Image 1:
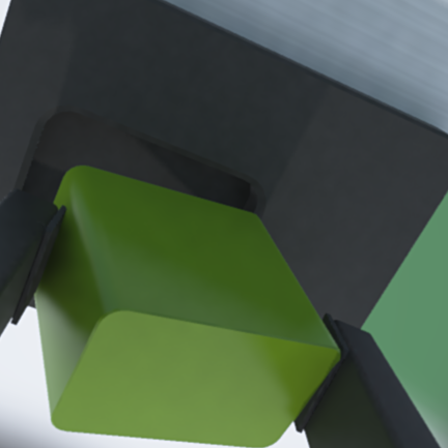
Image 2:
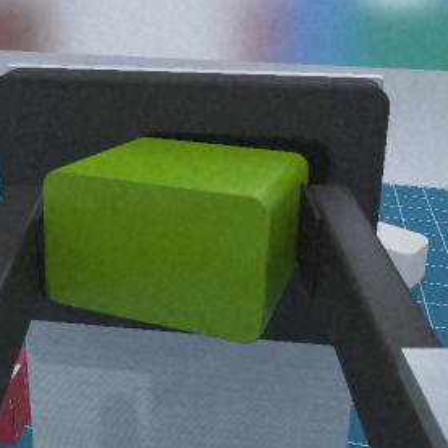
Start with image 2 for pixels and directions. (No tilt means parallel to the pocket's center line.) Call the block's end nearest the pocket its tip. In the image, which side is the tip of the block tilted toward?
Right
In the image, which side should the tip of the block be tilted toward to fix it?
Left
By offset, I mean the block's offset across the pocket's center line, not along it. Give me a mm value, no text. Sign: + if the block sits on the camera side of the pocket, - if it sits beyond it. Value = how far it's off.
3
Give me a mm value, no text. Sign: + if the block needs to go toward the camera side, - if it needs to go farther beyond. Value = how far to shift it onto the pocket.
-3
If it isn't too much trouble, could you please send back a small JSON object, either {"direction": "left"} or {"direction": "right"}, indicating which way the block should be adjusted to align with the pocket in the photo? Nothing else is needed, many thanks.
{"direction": "right"}
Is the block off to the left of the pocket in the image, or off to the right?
It's off to the left.
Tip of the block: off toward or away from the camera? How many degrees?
Away, 6°
